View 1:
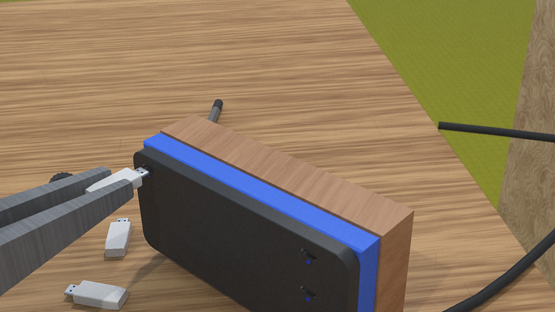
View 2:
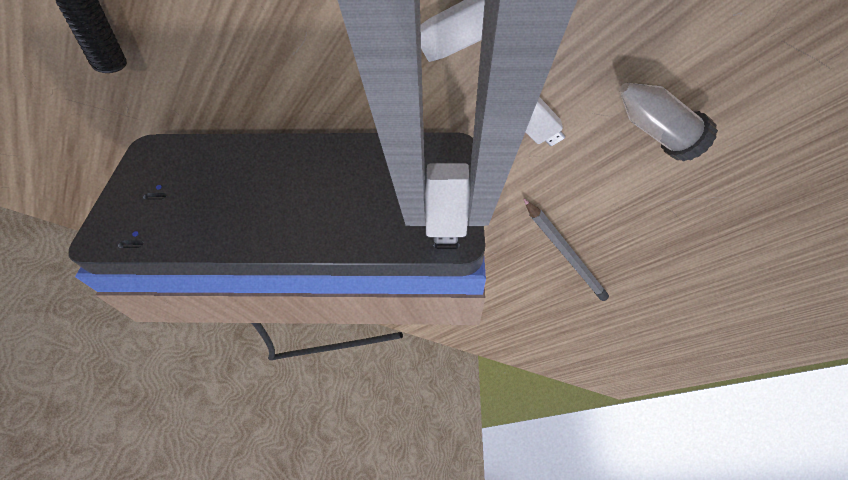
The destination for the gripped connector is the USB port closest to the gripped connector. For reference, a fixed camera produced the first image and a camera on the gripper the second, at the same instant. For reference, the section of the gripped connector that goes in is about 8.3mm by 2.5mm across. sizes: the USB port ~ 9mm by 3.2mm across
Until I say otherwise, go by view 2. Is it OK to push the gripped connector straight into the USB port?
Yes. It's lined up and straight, so slide it straight in.

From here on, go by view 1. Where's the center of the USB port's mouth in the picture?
x=148, y=168

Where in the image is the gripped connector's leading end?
x=144, y=170

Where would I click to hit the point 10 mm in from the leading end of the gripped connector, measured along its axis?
x=130, y=178

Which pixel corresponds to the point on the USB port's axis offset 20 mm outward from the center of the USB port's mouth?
x=118, y=183

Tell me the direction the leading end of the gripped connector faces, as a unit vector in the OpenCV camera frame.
[0.66, -0.39, 0.64]

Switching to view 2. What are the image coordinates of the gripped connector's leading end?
x=445, y=240

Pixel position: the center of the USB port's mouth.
x=446, y=245

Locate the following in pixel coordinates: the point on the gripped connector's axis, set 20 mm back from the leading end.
x=446, y=204

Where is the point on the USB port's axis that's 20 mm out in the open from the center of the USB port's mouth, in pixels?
x=447, y=209

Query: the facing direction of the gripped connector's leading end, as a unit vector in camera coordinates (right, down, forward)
[0.03, 0.56, 0.83]

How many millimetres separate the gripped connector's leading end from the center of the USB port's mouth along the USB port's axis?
2.6 mm

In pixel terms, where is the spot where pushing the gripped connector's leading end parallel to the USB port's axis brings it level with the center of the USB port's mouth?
x=445, y=245

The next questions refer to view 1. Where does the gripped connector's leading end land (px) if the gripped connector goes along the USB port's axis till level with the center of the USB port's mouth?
x=148, y=168
